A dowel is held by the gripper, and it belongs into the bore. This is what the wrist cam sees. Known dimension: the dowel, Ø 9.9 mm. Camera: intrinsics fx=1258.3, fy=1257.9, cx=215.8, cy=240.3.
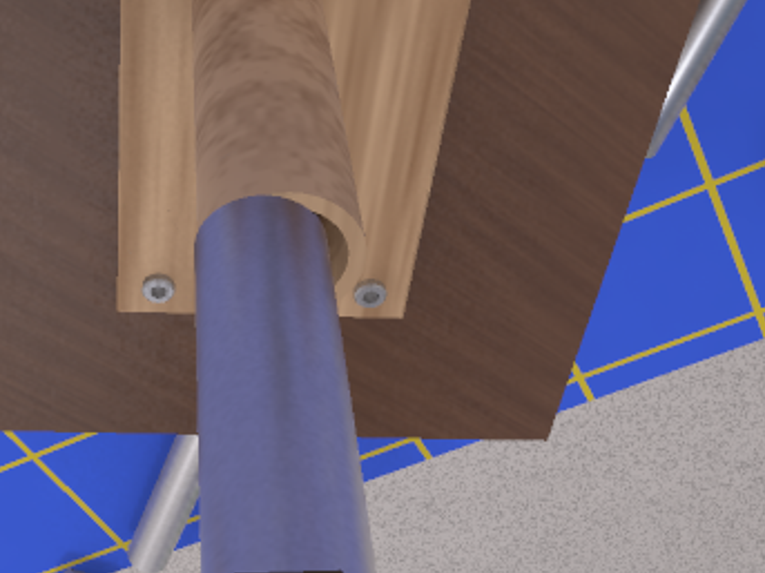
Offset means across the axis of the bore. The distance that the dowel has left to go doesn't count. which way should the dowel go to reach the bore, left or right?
right

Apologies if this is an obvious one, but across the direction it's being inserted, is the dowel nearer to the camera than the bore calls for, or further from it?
nearer
